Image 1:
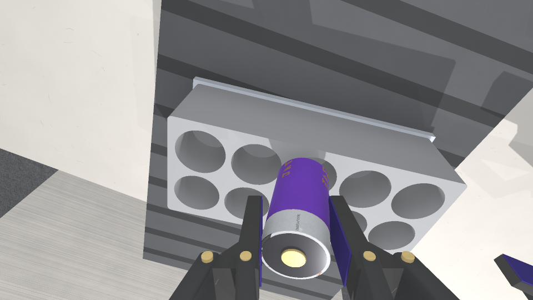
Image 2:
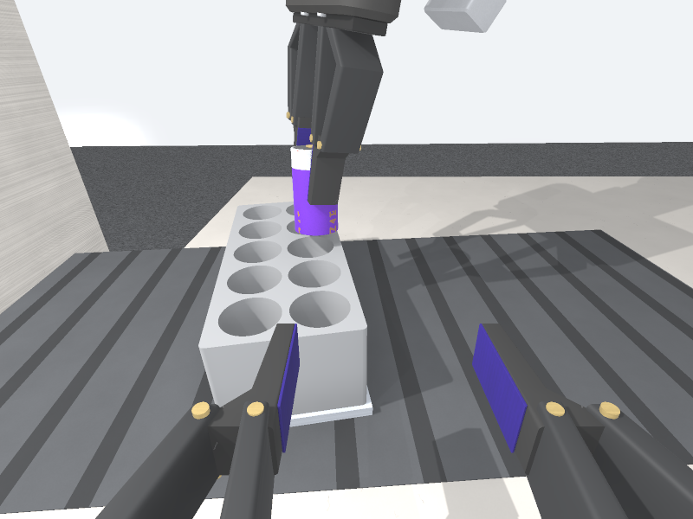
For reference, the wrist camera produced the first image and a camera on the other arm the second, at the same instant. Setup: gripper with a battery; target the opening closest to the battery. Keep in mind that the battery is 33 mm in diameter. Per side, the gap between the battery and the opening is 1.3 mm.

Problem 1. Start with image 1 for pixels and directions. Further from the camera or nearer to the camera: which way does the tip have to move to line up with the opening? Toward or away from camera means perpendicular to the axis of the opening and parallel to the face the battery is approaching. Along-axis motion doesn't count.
further

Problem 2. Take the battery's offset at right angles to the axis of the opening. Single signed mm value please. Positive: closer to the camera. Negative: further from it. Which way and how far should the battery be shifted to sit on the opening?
-8.4

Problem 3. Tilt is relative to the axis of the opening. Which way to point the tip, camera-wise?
Toward the camera.

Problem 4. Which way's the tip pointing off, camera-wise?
Away from the camera.

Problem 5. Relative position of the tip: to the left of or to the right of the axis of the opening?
left

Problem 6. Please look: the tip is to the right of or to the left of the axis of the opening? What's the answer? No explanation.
left
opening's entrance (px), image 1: (311, 177)
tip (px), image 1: (302, 178)
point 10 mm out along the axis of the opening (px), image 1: (311, 187)
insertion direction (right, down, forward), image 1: [0.09, -0.56, 0.83]
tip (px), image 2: (316, 229)
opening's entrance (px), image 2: (310, 246)
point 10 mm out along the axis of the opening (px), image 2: (309, 234)
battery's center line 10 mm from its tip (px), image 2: (316, 216)
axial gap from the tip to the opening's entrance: 10.5 mm
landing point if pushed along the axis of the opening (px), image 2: (317, 241)
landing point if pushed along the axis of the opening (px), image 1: (302, 168)

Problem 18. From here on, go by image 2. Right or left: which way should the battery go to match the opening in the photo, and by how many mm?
Left, 5.7 mm

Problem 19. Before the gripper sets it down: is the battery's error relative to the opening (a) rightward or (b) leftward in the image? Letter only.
a
